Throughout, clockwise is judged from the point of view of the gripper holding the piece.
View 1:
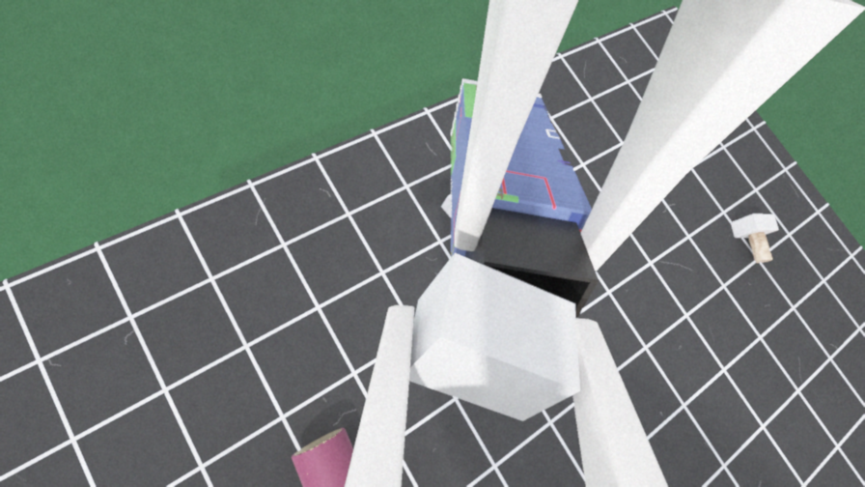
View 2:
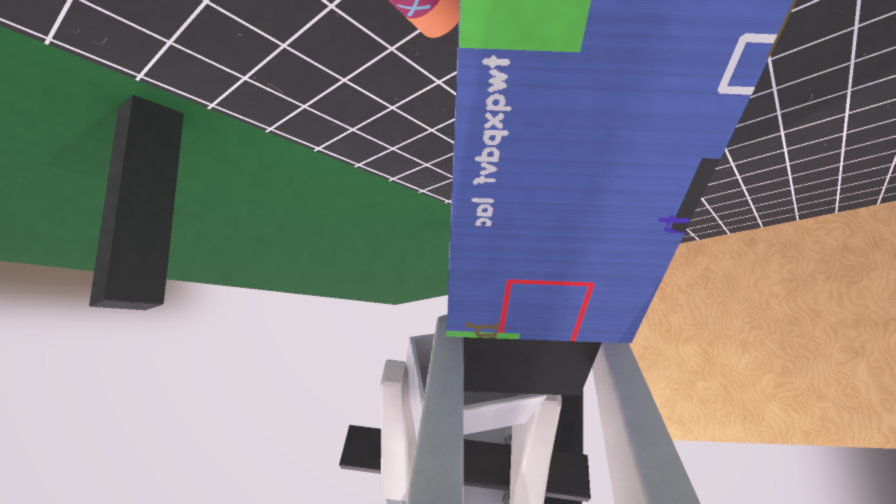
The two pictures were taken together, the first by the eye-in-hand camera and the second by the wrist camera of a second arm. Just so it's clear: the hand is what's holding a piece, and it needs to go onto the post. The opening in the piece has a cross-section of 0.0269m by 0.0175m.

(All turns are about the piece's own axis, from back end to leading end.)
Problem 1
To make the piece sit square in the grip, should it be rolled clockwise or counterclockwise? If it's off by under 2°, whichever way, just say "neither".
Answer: counterclockwise
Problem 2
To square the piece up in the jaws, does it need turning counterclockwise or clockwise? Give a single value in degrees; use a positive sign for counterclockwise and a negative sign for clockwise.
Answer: 19.3
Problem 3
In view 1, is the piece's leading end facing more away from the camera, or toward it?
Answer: away
